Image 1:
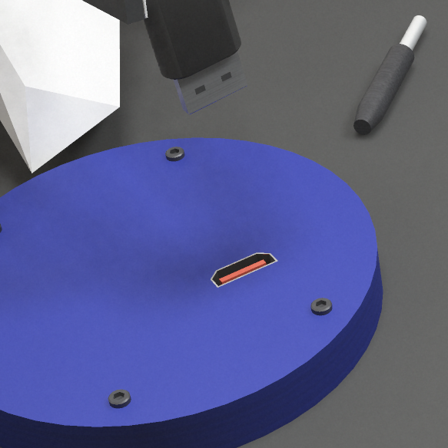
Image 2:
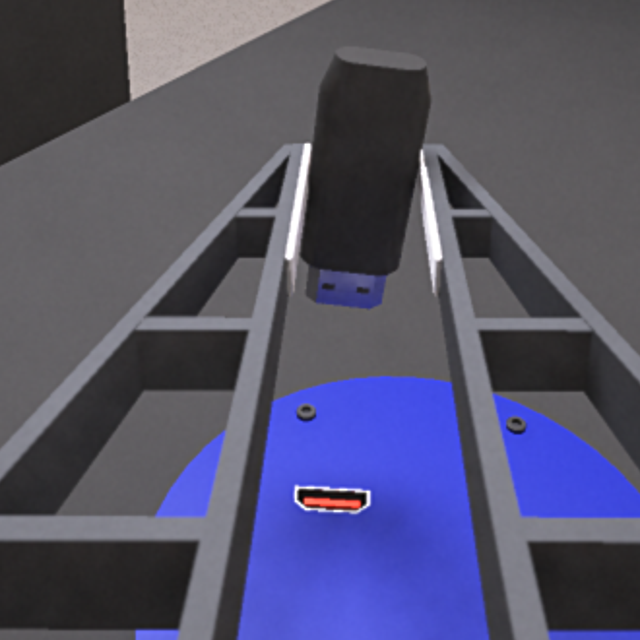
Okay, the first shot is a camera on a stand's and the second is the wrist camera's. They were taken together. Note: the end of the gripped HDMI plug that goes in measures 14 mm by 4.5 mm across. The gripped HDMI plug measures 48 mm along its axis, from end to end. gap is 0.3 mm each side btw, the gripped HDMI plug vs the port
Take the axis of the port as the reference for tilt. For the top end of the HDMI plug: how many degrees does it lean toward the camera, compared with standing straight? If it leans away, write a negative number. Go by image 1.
-2°

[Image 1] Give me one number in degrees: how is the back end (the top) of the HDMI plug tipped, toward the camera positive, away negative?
-2°

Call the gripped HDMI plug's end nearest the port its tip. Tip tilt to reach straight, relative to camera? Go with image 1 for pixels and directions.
2° away from the camera.

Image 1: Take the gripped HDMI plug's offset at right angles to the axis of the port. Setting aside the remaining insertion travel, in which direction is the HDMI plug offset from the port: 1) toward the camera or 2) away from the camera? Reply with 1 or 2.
1

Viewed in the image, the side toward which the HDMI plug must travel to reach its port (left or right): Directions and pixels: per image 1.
Left

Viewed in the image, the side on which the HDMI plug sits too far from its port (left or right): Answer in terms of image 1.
Right

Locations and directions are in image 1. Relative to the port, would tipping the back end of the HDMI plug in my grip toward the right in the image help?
Yes

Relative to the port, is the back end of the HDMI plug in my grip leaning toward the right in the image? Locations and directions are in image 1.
No

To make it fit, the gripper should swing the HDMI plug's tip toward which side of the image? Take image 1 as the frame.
Left
